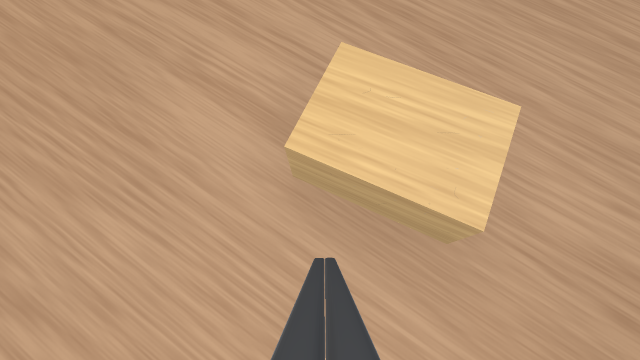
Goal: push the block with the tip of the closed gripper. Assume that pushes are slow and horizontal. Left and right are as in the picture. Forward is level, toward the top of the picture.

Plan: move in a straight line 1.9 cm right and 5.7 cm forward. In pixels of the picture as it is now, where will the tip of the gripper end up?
(370, 119)

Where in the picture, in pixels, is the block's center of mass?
(395, 145)

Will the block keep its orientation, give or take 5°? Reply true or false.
false

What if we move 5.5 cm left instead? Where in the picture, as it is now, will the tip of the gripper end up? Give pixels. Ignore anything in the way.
(166, 264)

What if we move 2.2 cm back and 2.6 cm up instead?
(325, 351)
